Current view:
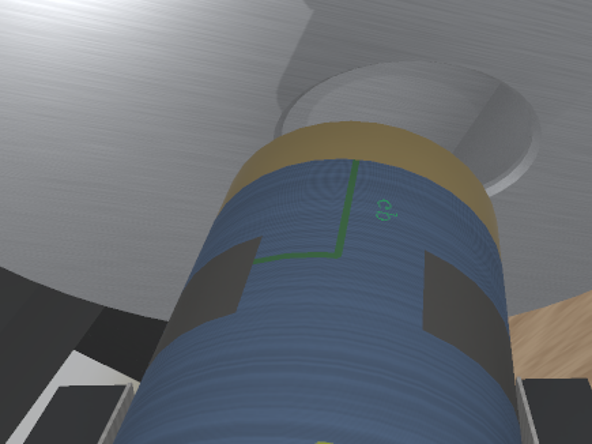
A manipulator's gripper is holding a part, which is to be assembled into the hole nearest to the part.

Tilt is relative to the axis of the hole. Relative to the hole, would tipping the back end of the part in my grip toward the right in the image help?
Yes
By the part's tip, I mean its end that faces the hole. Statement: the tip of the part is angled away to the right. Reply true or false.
true
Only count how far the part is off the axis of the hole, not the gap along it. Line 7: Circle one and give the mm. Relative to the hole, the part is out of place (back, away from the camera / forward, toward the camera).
Forward, toward the camera, 5 mm
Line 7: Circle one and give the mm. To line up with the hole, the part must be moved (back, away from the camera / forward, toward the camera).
Back, away from the camera, 5 mm
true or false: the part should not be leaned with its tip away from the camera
true
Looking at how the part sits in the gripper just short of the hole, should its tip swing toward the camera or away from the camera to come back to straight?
Its tip should swing 21° toward the camera.
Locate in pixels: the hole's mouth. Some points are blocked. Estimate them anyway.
(407, 150)
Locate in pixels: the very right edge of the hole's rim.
(531, 149)
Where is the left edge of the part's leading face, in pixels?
(236, 226)
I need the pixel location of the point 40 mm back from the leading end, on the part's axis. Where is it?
(337, 376)
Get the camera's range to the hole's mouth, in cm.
17.4 cm
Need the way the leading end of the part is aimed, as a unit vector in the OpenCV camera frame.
[0.07, -0.52, 0.85]
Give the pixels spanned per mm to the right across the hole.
3.7
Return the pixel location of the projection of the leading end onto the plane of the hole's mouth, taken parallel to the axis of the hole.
(362, 141)
